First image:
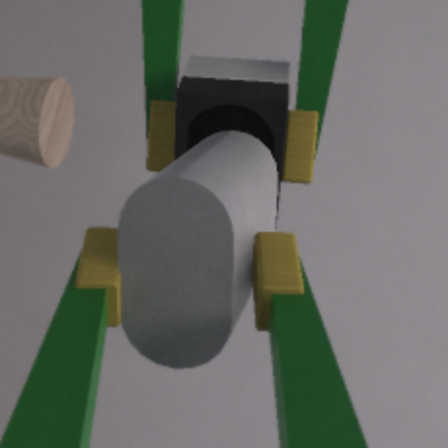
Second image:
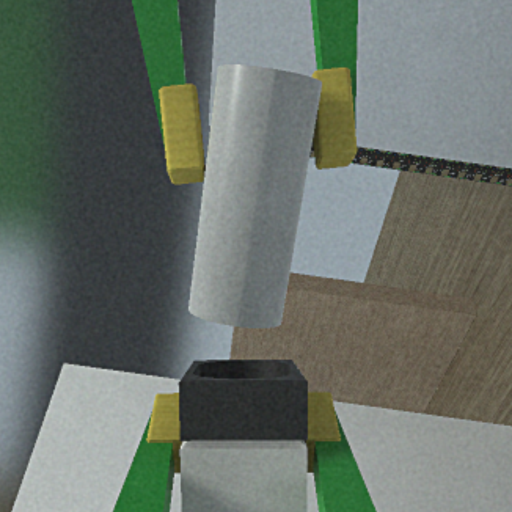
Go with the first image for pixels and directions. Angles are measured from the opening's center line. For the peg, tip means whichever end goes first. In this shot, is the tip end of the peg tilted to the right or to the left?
It's tilted to the right.

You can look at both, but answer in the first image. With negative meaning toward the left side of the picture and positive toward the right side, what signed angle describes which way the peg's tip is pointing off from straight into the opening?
+10°

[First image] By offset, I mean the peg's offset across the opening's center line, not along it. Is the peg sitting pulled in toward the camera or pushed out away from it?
Pushed out away from the camera, 1.2 mm.

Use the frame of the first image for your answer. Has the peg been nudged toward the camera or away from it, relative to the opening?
Away from it

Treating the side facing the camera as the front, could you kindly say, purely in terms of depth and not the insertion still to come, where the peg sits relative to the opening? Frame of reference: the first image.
Behind it

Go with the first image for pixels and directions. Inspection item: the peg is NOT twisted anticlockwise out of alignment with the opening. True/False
False

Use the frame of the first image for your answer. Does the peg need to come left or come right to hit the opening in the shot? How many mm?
Left, 2.1 mm

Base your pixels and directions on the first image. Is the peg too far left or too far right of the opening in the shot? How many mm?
Right, 2.1 mm

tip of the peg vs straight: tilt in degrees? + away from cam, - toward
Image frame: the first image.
+10°

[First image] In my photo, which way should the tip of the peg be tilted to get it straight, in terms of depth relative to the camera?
Toward the camera
